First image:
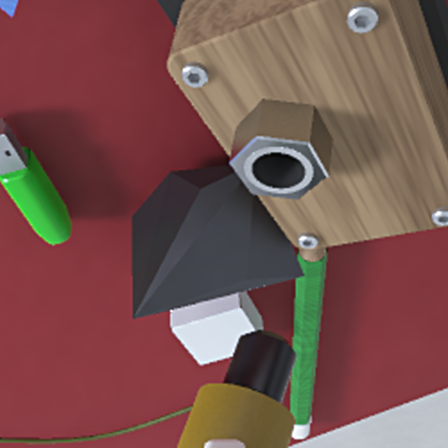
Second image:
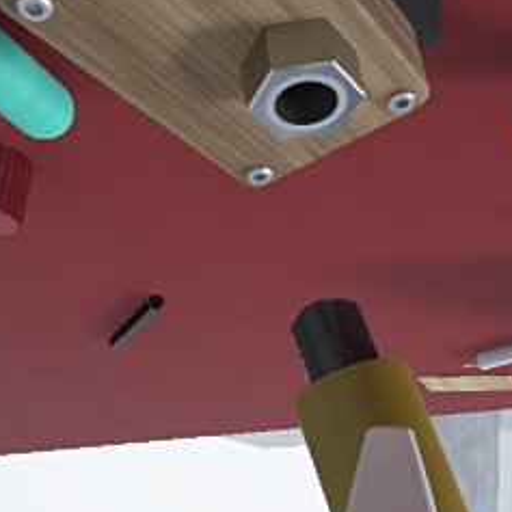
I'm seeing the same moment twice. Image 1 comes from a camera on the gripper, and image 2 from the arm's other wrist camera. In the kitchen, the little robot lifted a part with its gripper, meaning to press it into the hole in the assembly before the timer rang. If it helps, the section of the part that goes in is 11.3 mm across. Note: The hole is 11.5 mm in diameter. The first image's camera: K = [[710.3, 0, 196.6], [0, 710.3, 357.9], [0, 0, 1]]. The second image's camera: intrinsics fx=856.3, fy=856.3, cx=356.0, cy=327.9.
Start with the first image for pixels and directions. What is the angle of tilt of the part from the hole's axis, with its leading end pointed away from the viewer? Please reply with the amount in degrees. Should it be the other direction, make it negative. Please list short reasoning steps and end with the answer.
If it were straight, the part would be seen about 63° from end-on
It's seen about 64° from end-on
Its rear end leans 64 - 63 = 1° away from the viewer, so its leading end points toward the viewer
Answer: -1
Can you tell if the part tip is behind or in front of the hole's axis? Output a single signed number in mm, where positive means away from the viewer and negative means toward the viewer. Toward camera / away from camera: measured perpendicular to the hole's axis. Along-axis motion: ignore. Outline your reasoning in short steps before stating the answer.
The first image: leading end at (269, 341), hole at (278, 170)
The second image: leading end at (322, 310), hole at (306, 103)
Let g be the gap along the axis, d the offset away from the first image's camera, and s the offset to the right in the first image
s ≈ 3.3 mm
In the first image it looks 30.6 mm out along the axis: 0.77 g + 0.64 d - 0.01 s = 30.6
In the second image it looks 31.1 mm out along the axis: 0.76 g - 0.65 d - 0.03 s = 31.1
Solving: g = 40.4 mm, d = -0.8 mm
Answer: -0.8
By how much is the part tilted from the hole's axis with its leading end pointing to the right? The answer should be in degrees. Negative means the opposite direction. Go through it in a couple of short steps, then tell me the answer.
Leading end at (269, 341)
10 mm back along its center line: (253, 388)
If it were straight, that would be at (263, 390)
The difference has a component of 9.7 px to the left
At about 5.55 px/mm, that's 9.7 / 5.55 = 1.7 mm
Its rear end leans asin(1.7 / 10) = 10° that way, so its leading end points to the right
Answer: 10
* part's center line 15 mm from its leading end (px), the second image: (354, 395)
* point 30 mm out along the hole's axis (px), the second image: (332, 248)
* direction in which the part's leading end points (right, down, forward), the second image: [-0.33, -0.85, 0.42]
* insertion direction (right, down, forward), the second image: [-0.16, -0.89, 0.43]
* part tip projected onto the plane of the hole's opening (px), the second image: (288, 108)
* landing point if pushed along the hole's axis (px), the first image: (294, 170)
